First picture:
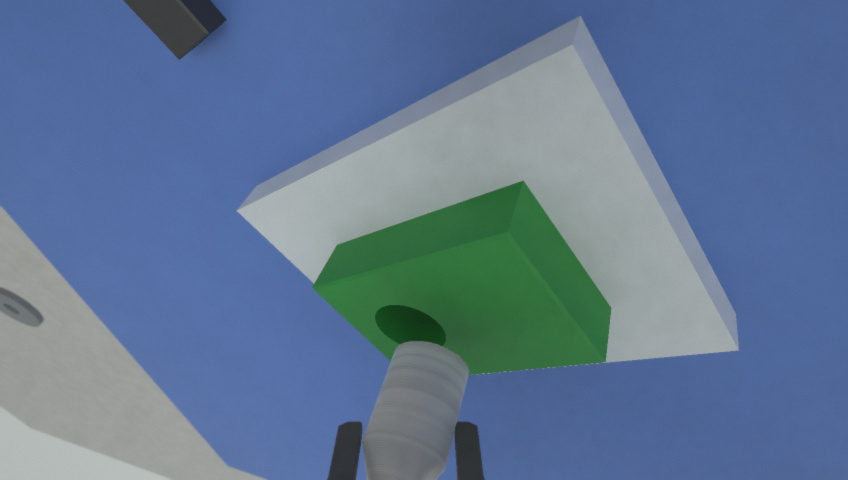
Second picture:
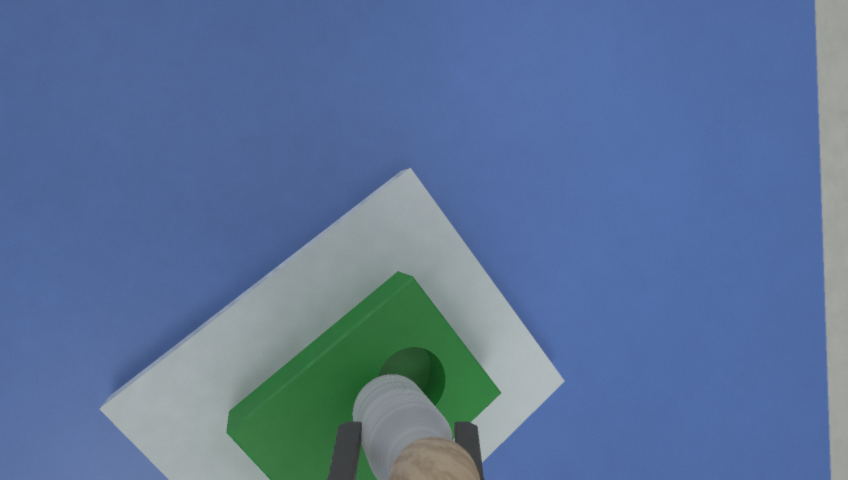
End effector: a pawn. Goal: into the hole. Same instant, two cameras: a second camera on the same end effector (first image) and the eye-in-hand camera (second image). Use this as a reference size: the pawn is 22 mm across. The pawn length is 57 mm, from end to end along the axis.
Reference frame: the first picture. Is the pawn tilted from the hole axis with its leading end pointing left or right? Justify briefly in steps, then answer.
Leading end at (431, 362)
30 mm back along its center line: (400, 466)
If it were straight, that would be at (395, 464)
The difference has a component of 5.0 px right
At about 4.04 px/mm, that's 5.0 / 4.04 = 1.2 mm
Its tail end leans asin(1.2 / 30) = 2° that way, so its leading end points left
So: left

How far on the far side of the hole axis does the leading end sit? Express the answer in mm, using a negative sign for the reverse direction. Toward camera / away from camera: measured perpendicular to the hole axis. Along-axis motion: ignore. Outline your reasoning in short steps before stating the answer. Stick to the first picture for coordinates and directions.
The first picture: leading end at (431, 362), hole at (410, 328)
The second picture: leading end at (389, 410), hole at (411, 382)
Let g be the gap along the axis, d the offset away from the first picture's camera, and s the offset to the right in the first picture
s ≈ 9.4 mm
In the first picture it looks 6.4 mm out along the axis: 0.86 g + 0.51 d - 0.02 s = 6.4
In the second picture it looks -10.4 mm across the axis (right is positive): 0.81 d - 0.58 s = -10.4
Solving: g = 11.3 mm, d = -6.1 mm
So: -6.1

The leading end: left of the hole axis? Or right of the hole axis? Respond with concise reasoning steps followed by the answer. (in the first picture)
Leading end at (431, 362), hole at (410, 328)
Gap along the axis ≈ 11.1 mm
Pushed straight in, it lands at (442, 330)
Its miss has a component of 31.1 px right
Scale that way ≈ 3.29 px/mm
Offset = 31.1 / 3.29 = 9.5 mm
So: right
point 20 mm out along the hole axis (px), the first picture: (387, 385)
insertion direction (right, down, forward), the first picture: [0.31, -0.70, 0.65]
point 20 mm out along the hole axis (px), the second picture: (431, 402)
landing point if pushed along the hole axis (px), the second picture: (380, 398)
